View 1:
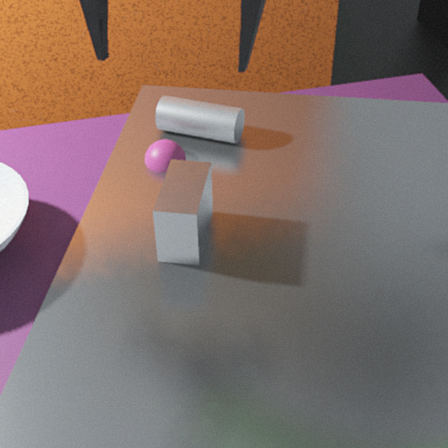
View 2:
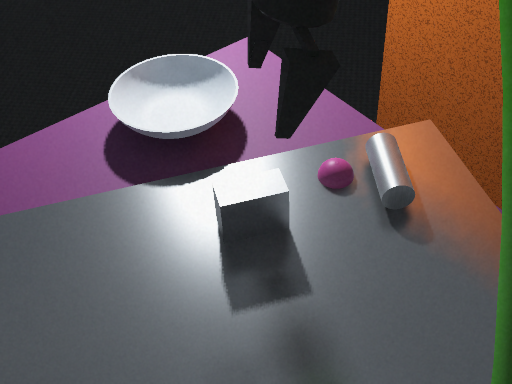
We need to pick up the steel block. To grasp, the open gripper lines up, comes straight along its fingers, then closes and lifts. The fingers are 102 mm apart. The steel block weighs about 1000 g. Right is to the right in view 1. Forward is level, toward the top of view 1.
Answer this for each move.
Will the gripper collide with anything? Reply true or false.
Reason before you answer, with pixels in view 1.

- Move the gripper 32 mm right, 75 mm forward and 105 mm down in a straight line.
Path of the gripper's tip: [171, 65] to [217, 128]
Height above the table: 148 mm to 43 mm
Nothing is in the way.
Answer: false
